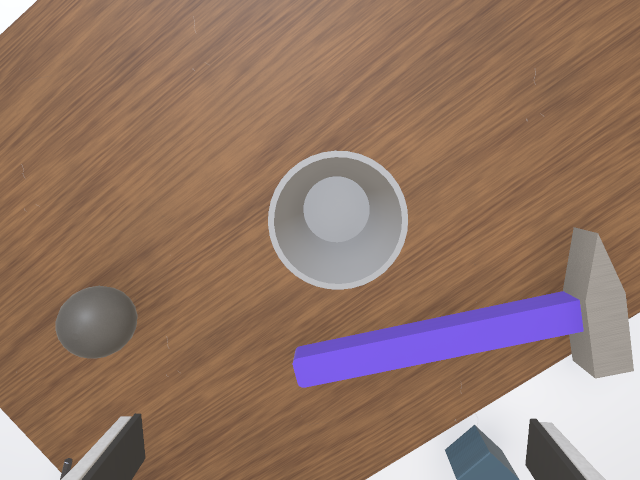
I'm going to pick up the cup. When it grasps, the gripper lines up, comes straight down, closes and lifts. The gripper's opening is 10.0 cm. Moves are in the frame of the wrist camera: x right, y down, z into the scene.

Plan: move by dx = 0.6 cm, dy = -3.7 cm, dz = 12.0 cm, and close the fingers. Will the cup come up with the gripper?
No.

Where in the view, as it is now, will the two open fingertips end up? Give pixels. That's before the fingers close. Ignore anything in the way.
[248, 266] and [425, 267]

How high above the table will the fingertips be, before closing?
8.0 cm
